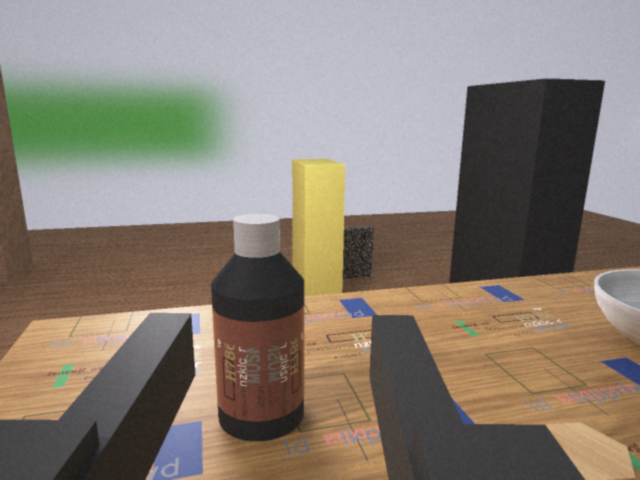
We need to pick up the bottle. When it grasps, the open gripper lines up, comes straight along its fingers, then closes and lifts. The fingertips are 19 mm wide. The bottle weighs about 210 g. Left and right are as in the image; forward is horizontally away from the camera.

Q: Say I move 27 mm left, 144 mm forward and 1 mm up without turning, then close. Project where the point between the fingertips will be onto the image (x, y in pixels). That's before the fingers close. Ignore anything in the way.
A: (255, 223)

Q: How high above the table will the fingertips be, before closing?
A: 137 mm

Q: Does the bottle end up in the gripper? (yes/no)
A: no

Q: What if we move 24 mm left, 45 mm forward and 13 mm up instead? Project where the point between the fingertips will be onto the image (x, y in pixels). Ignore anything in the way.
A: (227, 253)

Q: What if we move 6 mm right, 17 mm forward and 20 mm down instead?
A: (305, 374)

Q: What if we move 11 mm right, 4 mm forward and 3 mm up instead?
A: (321, 329)

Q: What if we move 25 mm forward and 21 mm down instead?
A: (288, 364)

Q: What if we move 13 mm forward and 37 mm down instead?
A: (286, 428)

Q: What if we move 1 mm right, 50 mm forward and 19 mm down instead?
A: (296, 326)

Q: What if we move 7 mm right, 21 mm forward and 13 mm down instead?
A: (308, 349)

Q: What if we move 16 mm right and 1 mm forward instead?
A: (337, 343)
